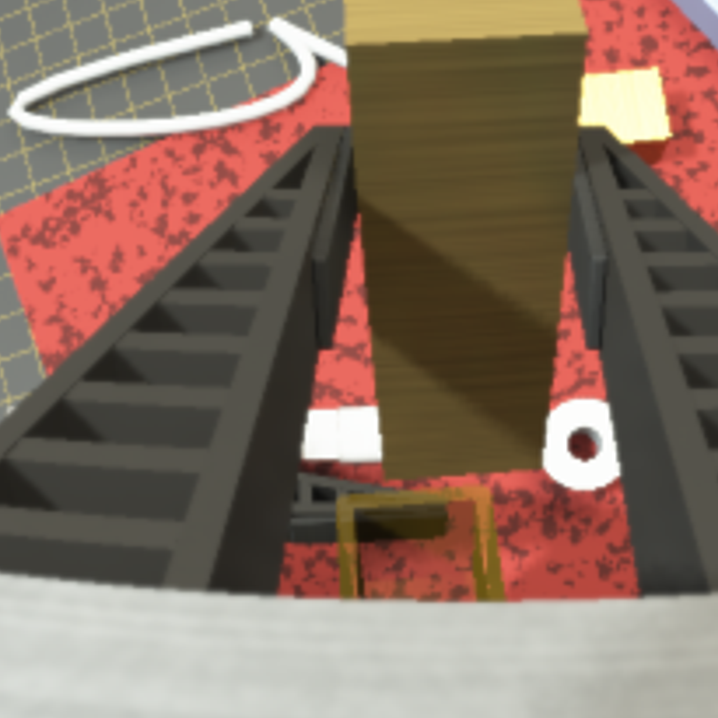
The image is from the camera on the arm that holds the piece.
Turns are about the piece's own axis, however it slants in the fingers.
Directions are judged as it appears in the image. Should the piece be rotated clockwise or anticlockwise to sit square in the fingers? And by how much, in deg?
clockwise, 5 degrees
